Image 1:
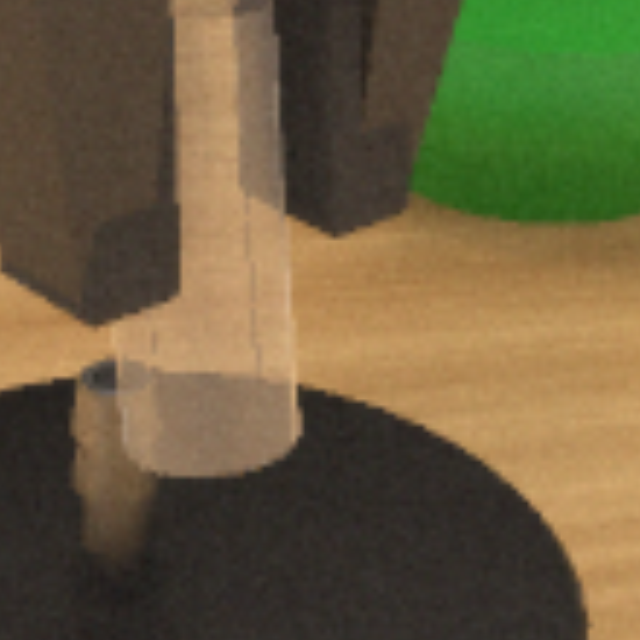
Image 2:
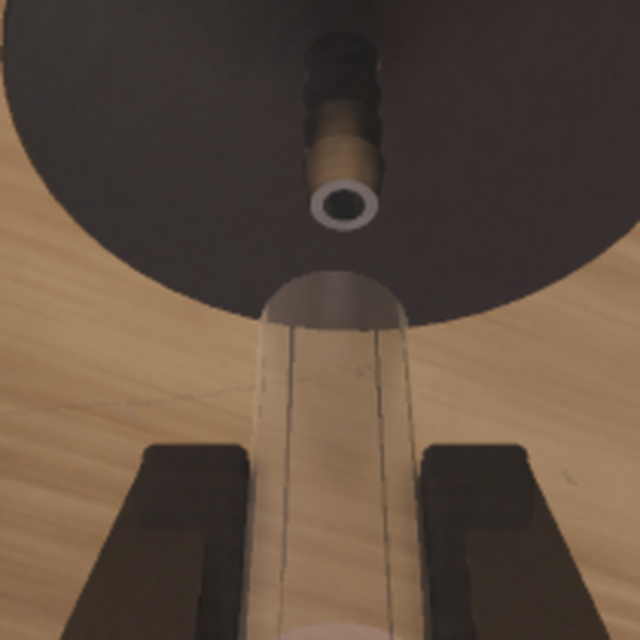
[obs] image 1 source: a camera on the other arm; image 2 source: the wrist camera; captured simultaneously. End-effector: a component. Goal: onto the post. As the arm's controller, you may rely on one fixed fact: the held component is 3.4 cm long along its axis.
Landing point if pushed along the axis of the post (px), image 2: (333, 315)
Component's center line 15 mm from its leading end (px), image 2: (334, 461)
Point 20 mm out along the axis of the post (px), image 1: (116, 148)
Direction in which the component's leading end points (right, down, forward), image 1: [0.04, 0.94, 0.35]
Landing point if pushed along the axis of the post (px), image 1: (211, 455)
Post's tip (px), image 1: (116, 377)
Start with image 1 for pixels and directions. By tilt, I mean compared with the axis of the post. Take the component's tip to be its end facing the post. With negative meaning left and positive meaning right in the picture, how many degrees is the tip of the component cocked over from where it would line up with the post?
5°
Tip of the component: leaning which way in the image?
Right
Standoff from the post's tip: 0.15 cm
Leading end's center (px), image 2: (333, 328)
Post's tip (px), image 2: (344, 205)
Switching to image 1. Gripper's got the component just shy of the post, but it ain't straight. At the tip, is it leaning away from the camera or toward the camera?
Toward
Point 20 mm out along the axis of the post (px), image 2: (347, 406)
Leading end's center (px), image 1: (211, 438)
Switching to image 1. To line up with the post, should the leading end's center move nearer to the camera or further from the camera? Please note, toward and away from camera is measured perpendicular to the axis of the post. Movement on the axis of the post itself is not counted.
Further
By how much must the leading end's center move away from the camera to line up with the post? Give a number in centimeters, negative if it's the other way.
1.11
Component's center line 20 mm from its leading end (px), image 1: (192, 187)
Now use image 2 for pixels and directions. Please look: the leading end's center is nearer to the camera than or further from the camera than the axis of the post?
Further
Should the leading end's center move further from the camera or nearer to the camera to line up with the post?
Nearer
